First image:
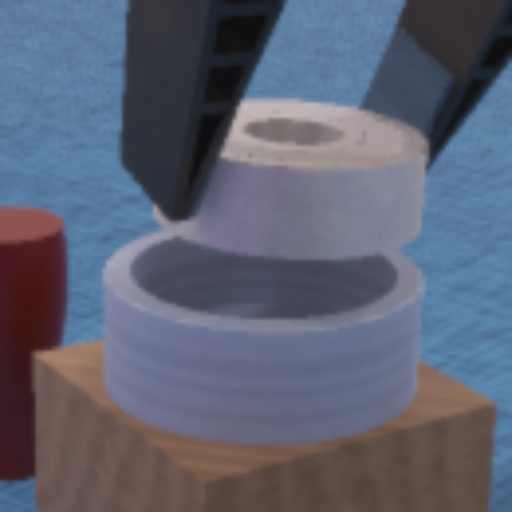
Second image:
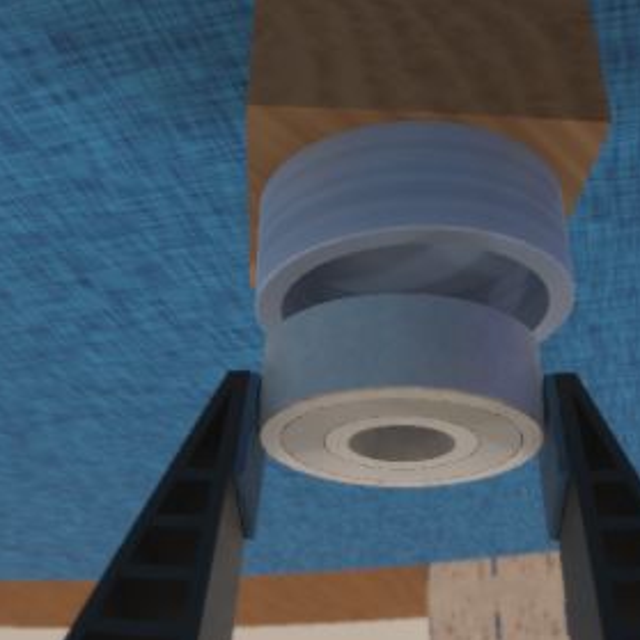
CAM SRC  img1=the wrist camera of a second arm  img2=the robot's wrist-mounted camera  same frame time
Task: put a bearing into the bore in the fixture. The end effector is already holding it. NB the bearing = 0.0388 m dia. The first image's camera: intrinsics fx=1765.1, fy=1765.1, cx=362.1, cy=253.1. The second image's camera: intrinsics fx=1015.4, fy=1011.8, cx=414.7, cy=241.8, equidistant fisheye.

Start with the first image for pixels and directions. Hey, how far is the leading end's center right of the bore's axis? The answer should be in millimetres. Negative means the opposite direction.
3.1
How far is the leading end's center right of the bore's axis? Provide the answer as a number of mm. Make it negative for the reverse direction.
3.1
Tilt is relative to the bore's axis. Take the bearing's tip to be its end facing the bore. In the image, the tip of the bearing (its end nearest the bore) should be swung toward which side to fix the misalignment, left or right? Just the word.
right
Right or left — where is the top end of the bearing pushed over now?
It is pushed over to the right.
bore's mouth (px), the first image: (264, 270)
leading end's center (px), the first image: (287, 217)
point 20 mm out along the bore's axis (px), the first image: (268, 139)
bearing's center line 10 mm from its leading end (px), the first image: (292, 150)
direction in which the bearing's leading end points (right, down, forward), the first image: [-0.08, 0.95, 0.31]
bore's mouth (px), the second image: (415, 312)
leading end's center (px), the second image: (402, 358)
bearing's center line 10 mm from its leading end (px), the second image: (401, 425)
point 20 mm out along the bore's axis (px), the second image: (421, 440)
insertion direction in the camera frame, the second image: [-0.04, -0.85, 0.52]
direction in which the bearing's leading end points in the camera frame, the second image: [0.00, -0.85, 0.52]
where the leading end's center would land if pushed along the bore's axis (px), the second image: (400, 306)
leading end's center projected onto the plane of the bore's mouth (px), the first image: (285, 271)
